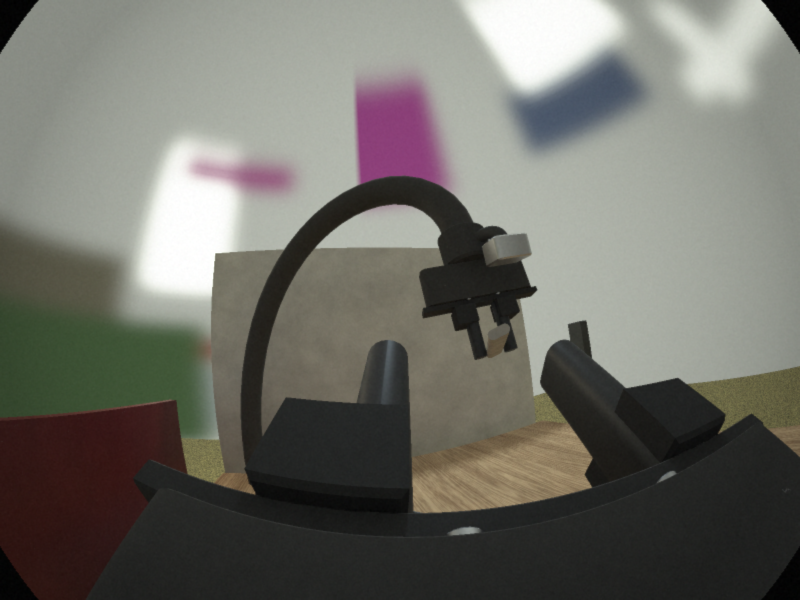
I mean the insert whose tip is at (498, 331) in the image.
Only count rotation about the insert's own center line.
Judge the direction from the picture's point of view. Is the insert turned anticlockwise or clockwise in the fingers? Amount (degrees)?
Anticlockwise, 10°

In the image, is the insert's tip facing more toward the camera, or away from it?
Toward
